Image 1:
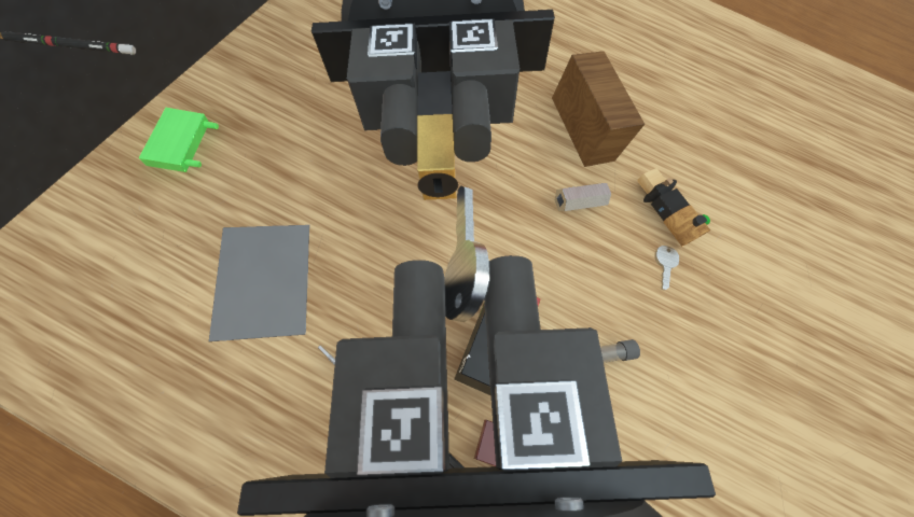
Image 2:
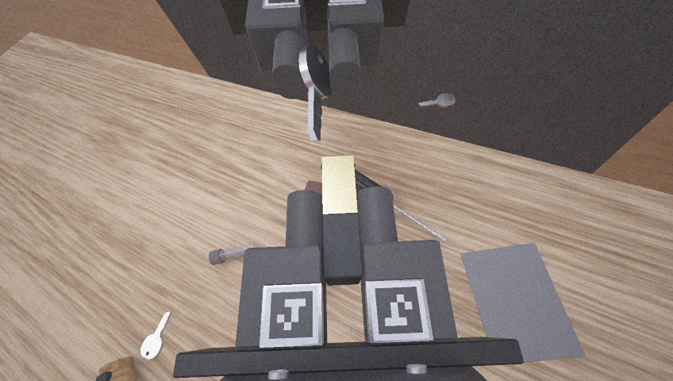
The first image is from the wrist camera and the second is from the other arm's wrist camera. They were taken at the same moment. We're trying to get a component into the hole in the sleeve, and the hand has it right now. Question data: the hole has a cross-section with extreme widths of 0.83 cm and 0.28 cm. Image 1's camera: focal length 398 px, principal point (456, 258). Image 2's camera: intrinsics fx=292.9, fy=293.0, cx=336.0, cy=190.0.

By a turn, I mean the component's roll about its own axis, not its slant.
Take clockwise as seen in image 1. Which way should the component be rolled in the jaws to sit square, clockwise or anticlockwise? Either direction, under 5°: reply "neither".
anticlockwise

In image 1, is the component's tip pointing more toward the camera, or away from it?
away

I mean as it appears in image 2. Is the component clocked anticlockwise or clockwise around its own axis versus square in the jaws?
anticlockwise

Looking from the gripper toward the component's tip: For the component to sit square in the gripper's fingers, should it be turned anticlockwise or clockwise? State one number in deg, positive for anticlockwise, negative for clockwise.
27
